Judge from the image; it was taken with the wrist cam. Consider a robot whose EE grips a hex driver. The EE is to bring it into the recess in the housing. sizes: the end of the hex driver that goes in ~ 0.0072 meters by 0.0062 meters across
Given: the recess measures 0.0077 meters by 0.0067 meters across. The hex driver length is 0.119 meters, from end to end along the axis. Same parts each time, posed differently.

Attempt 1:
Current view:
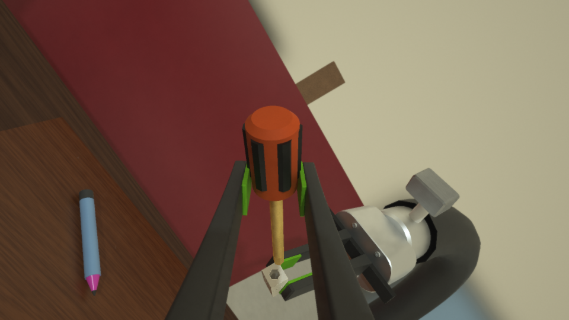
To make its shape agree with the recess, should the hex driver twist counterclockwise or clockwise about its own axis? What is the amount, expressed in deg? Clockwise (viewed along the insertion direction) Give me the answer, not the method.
counterclockwise, 11°
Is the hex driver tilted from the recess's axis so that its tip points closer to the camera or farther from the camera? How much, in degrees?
closer, 9°
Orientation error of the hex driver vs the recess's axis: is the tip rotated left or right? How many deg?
left, 2°
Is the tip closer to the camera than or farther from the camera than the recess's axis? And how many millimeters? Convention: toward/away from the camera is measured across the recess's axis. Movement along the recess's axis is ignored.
farther, 3.2 mm
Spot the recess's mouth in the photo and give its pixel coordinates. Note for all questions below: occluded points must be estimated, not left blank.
[274, 274]
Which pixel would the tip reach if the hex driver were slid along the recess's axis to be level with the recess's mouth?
[279, 268]

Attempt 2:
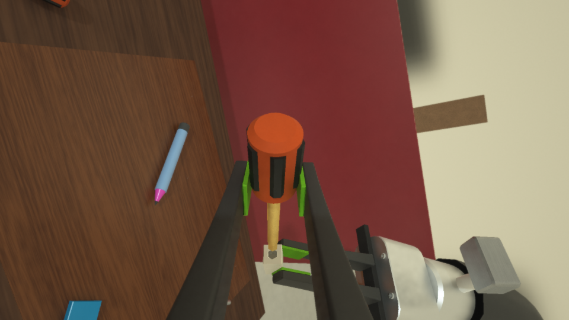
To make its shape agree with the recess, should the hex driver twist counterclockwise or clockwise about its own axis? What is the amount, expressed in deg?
counterclockwise, 1°
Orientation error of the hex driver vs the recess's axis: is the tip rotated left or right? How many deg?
left, 5°
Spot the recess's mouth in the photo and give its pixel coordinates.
[272, 254]
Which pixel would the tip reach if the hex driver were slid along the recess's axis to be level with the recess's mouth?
[274, 253]

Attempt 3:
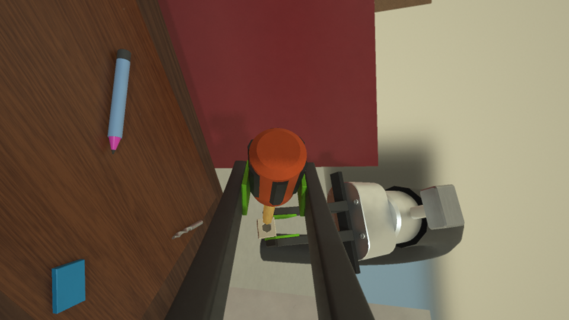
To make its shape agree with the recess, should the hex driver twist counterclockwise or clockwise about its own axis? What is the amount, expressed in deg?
counterclockwise, 9°
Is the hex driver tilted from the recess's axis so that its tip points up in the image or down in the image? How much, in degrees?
down, 8°
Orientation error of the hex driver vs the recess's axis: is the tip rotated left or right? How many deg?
right, 1°
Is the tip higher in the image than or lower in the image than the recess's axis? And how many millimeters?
higher, 4.4 mm
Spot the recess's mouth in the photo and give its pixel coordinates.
[266, 227]
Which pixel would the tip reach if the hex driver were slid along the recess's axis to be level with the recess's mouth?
[266, 221]
